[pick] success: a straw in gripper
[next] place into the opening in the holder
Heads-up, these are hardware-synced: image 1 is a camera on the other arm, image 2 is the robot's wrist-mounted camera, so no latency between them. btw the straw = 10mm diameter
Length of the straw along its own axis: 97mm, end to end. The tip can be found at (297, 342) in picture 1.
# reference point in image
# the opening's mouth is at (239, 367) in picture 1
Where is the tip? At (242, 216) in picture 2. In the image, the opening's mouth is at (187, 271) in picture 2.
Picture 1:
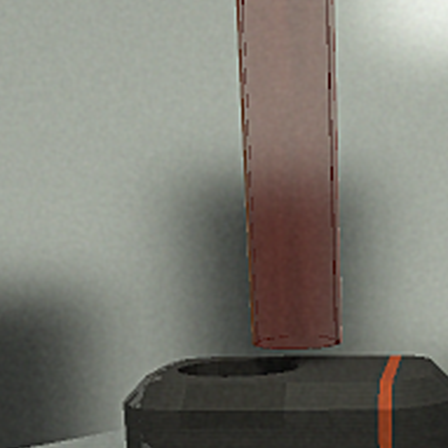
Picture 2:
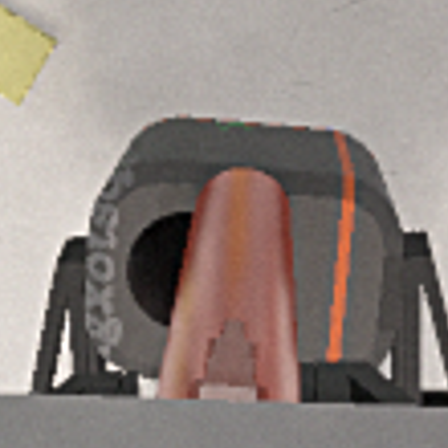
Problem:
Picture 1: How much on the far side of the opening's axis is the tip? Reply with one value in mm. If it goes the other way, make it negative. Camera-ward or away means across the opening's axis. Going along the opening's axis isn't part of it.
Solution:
5.7

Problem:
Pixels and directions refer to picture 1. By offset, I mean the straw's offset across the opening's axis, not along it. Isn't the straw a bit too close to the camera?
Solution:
No

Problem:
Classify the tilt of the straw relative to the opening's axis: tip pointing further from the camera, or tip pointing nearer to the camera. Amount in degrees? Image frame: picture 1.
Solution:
further, 2°

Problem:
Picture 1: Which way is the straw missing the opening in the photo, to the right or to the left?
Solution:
It's missing it to the right.

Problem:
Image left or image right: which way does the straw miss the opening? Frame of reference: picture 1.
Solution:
Image right
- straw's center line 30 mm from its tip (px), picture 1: (287, 53)
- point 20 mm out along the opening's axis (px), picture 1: (229, 171)
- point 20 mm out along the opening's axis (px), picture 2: (177, 313)
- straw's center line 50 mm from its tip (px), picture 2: (232, 342)
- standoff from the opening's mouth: 1.8 mm
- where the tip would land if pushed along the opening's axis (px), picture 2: (243, 213)
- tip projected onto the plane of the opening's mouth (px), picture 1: (297, 358)

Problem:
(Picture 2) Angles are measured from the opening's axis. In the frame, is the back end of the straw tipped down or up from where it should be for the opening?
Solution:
down

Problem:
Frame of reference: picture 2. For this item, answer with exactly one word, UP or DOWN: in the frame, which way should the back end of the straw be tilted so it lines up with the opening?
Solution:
UP
